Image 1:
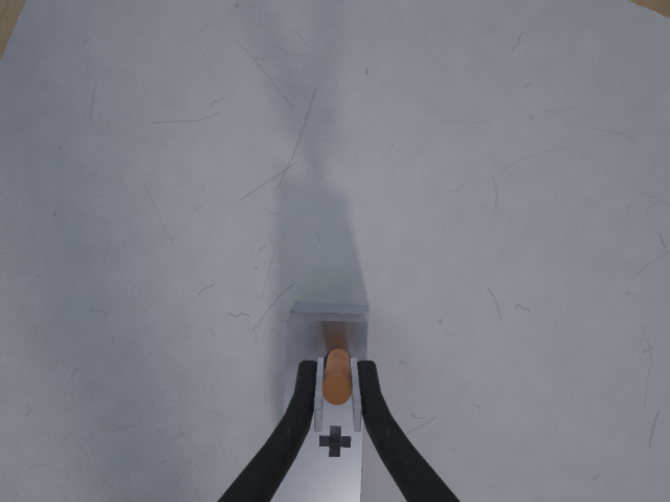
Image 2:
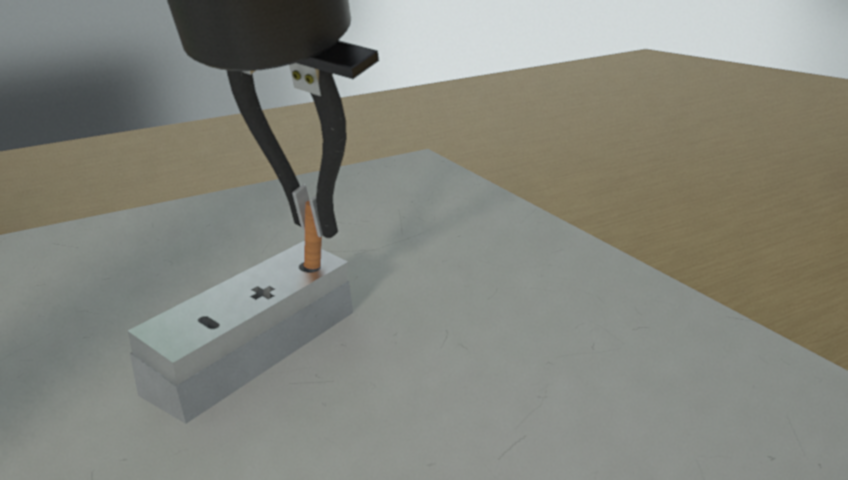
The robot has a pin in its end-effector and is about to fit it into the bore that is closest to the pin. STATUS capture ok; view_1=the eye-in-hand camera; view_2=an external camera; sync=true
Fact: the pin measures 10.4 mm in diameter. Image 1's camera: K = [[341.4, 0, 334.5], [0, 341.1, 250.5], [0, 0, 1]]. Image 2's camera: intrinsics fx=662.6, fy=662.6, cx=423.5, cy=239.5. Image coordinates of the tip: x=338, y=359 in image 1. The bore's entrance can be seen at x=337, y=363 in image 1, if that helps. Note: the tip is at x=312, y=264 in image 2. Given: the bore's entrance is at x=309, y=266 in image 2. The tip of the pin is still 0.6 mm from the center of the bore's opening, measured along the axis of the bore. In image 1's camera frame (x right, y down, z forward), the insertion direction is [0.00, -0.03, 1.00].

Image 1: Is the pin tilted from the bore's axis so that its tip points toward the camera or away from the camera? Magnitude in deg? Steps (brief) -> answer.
Tip at x=338, y=359
30 mm back along its center line: x=337, y=380
If it were straight, that would be at x=339, y=387
The difference has a component of 7.1 px toward the camera
At about 2.6 px/mm, that's 7.1 / 2.6 = 2.7 mm
Its rear end leans asin(2.7 / 30) = 5° that way, so its tip points away from the camera
So: 5° away
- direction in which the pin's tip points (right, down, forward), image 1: [0.03, 0.06, 1.00]
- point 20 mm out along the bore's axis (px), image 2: x=309, y=238
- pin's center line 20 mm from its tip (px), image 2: x=313, y=235
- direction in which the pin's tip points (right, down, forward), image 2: [-0.10, 0.90, 0.42]
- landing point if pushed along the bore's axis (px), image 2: x=312, y=265
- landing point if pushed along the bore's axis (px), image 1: x=338, y=359
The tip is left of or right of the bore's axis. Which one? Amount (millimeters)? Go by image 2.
1.6 mm right
